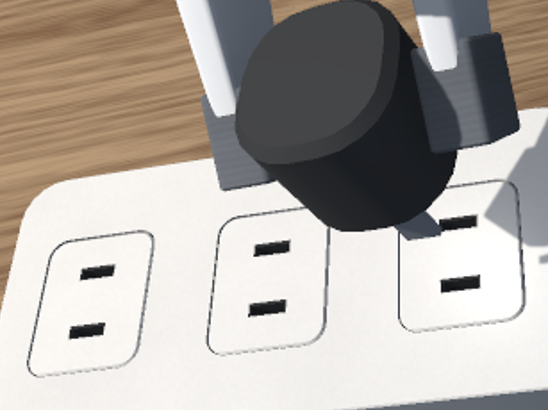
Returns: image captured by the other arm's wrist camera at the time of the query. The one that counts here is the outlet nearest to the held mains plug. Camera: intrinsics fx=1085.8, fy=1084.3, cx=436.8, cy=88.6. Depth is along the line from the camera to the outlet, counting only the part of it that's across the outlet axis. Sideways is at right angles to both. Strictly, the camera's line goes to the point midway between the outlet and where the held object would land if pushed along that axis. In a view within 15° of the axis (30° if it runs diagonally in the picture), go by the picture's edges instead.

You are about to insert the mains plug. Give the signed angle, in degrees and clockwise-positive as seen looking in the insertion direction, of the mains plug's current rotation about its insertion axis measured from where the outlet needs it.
+5°

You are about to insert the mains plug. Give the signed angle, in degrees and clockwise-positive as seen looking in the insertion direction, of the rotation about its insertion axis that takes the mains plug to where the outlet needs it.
-5°

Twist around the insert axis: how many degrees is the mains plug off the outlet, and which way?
5°, clockwise

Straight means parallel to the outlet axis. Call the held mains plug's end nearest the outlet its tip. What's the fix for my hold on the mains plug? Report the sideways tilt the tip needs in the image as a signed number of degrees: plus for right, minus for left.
-9°

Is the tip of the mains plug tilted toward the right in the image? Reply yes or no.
yes

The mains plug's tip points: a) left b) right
b

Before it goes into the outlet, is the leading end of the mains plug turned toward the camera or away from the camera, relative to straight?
toward

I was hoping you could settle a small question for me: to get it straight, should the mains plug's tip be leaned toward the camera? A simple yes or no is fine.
No

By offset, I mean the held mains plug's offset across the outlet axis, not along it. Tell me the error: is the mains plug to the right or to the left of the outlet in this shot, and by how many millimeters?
To the left, 1.0 millimeters
